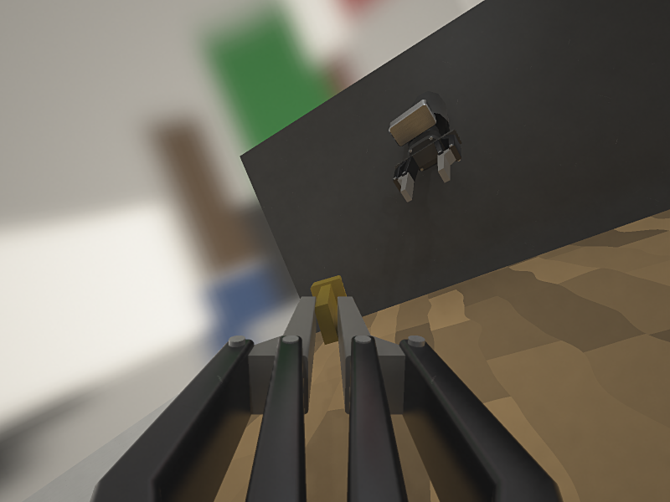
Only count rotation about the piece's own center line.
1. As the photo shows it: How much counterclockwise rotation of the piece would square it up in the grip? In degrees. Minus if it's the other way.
-17
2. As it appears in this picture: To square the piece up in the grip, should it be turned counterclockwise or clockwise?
Clockwise
